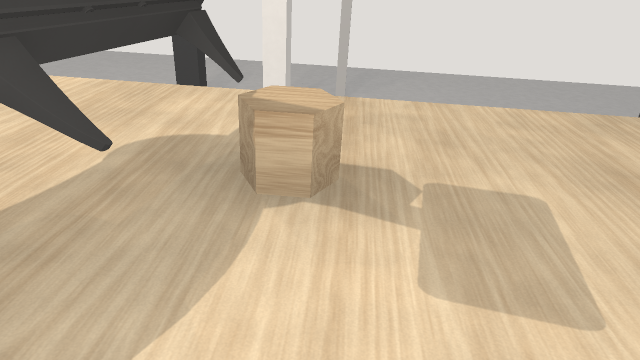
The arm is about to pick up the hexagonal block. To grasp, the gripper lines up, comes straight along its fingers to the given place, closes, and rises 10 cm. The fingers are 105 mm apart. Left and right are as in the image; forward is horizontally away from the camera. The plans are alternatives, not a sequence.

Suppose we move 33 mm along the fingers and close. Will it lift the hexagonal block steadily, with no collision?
No

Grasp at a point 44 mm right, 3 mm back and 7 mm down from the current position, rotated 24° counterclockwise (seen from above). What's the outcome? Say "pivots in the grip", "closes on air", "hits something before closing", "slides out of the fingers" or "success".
success

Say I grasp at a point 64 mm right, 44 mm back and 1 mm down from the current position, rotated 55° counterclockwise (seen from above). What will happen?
A finger hits the hexagonal block on the way in.

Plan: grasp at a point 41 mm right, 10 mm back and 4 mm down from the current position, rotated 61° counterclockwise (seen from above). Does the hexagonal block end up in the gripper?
Yes
